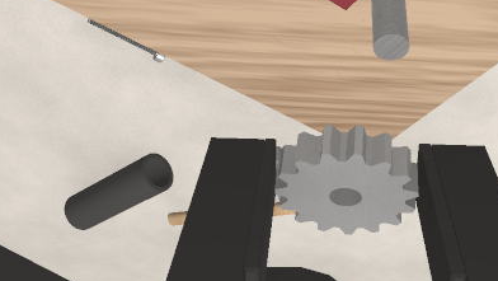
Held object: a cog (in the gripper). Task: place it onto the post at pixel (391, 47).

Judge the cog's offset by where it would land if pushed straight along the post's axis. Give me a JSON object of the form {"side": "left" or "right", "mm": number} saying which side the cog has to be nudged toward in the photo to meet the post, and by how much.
{"side": "right", "mm": 9.3}
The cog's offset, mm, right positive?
-9.3 mm
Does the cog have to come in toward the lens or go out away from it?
in
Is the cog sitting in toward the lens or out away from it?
out
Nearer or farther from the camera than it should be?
farther
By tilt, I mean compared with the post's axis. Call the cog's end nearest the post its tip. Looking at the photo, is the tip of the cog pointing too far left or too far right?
It's pointing too far right.
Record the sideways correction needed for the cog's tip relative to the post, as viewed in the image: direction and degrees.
Left, 3°
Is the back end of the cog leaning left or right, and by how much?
Left, 3°
